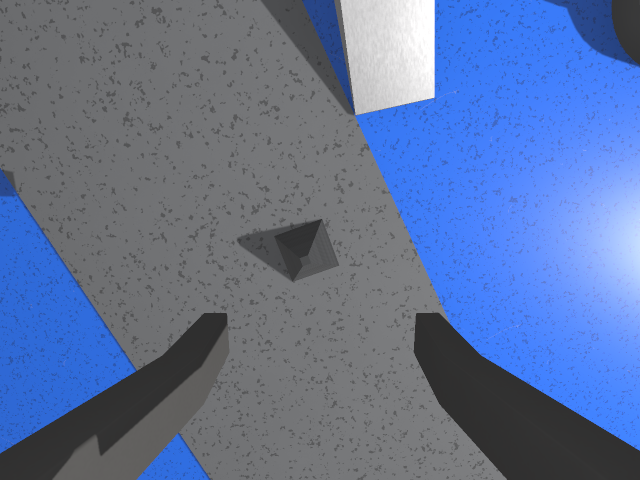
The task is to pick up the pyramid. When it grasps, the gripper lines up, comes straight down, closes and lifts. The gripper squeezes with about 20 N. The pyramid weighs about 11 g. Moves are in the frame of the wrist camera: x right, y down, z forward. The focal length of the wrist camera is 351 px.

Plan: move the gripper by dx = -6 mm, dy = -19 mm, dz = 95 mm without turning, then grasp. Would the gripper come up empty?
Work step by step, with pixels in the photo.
Open fingertips: (258, 259) and (361, 259)
Their height above the table: 30 mm
Way in: clear.
Between the pads: nothing. They close 5 mm short of it.
Answer: Yes

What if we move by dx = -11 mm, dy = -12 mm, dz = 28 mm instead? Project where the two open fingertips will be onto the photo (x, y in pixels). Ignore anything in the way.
(218, 285) and (369, 285)

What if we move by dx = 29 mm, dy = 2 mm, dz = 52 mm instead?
(317, 308) and (446, 308)
